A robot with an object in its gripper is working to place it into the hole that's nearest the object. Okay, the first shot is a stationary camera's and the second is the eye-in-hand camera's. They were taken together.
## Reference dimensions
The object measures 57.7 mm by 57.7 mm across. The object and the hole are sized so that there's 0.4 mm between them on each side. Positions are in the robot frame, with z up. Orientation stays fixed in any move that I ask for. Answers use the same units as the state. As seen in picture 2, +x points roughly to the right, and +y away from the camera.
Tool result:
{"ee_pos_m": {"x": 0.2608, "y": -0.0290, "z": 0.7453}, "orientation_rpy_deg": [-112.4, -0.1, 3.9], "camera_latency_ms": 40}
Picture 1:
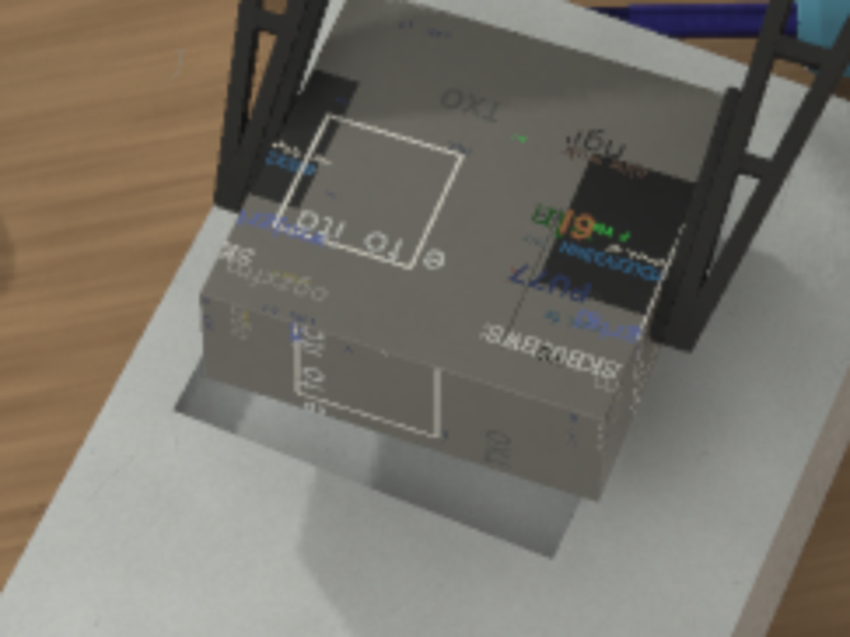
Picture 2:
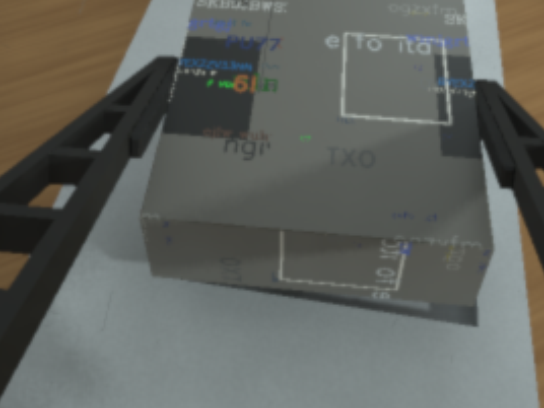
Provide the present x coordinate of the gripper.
0.2608 m
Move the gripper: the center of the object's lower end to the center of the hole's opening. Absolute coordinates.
{"x": 0.2640, "y": -0.0266, "z": 0.7365}
